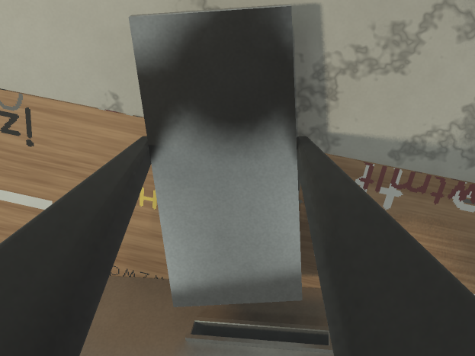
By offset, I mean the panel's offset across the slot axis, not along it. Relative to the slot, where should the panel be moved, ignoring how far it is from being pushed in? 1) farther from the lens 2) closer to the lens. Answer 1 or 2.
2

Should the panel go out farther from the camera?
No

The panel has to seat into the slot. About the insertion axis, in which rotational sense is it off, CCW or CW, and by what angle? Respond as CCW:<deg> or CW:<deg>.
CCW:8.9

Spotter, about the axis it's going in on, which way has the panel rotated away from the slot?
Counterclockwise

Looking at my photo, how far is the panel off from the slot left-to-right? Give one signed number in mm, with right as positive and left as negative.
-5.3 mm

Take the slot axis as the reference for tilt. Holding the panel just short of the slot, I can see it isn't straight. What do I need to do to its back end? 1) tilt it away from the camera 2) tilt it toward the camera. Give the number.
2

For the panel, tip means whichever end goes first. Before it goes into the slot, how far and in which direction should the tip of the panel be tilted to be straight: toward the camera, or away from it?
3.3° away from the camera

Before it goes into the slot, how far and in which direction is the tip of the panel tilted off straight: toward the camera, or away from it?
3.3° toward the camera
